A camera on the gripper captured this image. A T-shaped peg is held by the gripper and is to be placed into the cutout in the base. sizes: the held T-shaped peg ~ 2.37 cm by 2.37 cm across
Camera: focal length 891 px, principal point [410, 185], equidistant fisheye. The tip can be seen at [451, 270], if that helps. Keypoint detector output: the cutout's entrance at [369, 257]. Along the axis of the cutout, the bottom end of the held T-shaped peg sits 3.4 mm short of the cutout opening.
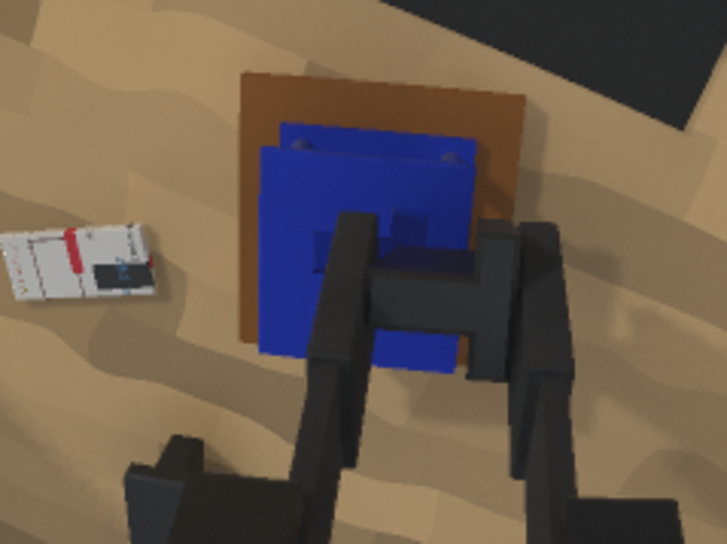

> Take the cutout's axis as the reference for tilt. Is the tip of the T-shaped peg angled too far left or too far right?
Too far right

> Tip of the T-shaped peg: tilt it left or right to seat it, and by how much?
Left by 3°

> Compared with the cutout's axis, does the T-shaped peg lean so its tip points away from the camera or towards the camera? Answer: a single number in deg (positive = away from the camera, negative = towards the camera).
18

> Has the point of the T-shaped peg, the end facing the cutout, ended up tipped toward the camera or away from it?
Away from it

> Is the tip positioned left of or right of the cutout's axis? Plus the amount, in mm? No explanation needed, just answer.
18.2 mm right

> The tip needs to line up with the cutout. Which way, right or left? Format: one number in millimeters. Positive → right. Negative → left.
-18.2

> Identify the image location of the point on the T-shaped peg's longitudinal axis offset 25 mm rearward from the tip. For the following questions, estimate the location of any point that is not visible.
[447, 283]

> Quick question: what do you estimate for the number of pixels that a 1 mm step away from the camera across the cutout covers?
4.1

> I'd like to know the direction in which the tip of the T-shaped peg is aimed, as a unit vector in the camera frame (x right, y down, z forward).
[0.08, 0.00, 1.00]

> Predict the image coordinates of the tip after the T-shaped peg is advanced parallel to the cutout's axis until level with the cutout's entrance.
[452, 264]
